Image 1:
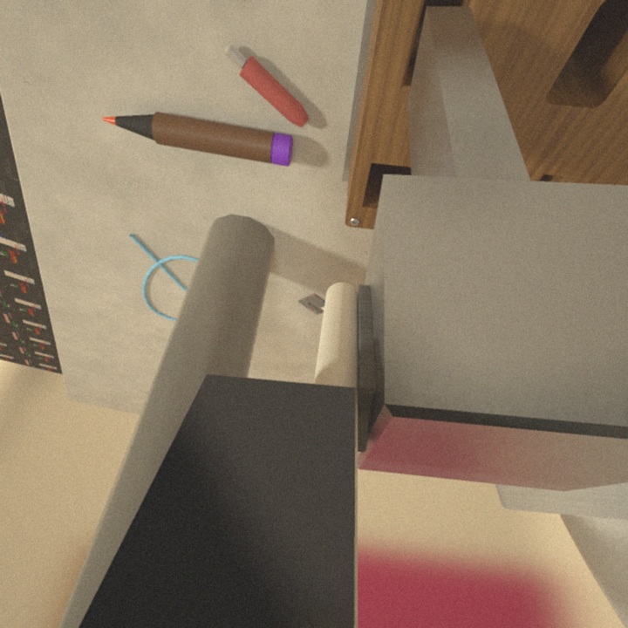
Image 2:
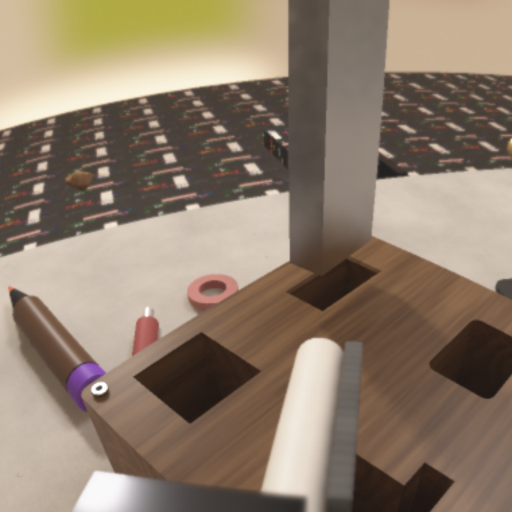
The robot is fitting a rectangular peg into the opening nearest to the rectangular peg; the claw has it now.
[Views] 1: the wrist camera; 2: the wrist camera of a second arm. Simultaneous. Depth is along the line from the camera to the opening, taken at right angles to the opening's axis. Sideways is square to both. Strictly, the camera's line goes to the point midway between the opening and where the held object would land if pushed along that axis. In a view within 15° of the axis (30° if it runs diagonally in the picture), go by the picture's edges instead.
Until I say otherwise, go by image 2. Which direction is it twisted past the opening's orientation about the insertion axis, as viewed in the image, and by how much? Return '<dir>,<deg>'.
counterclockwise,4
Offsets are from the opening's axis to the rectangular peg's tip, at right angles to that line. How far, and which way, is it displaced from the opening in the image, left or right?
1.7 mm left
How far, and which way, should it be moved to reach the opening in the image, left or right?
1.7 mm right
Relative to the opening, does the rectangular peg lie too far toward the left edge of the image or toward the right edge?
It lies too far toward the left edge.
